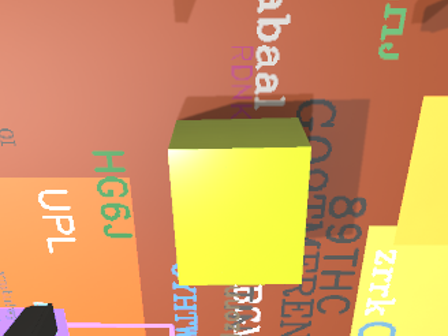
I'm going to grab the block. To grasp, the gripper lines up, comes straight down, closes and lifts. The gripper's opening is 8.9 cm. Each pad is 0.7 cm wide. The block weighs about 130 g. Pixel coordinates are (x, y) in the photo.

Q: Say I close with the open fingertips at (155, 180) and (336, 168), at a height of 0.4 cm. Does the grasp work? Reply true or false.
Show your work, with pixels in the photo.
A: Way in: clear.
The fingers overlap it by 3.3 cm from their tips.
Width at the pads: 5.7 cm
Once gripped, the pads press on it head-on.
Weight: about 130 g
Center of mass: (238, 201), 0.7 cm horizontally from the middle of where it's gripped
The pads can hold that.
Answer: true
